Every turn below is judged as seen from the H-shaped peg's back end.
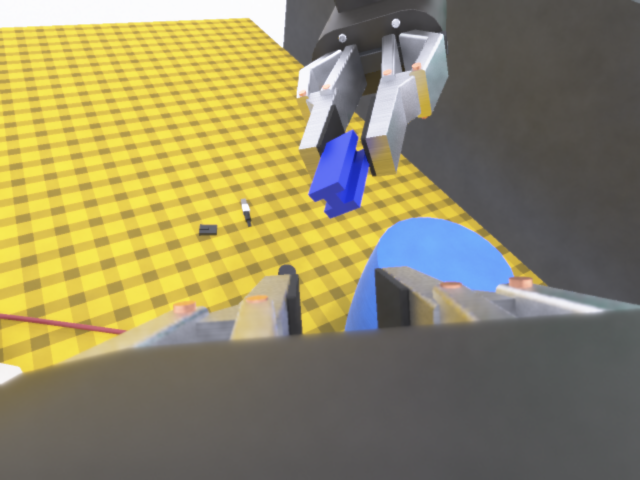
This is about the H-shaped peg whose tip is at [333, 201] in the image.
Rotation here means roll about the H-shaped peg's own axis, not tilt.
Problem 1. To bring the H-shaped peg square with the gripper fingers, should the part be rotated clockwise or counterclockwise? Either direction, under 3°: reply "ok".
counterclockwise
